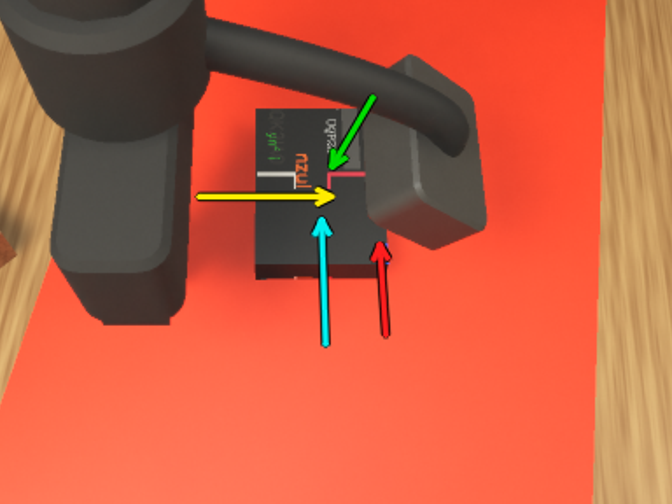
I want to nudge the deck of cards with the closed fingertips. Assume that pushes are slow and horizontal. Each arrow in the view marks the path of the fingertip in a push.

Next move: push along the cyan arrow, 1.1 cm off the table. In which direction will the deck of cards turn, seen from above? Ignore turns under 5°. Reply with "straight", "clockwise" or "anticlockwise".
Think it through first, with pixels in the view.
The push goes from (325, 344) to (321, 220).
In the view, it goes mostly up.
The center of mass is at (318, 191).
The push's line passes through the center of mass.
Pushing up, through the center of mass, slides it with almost no turn.
Answer: straight
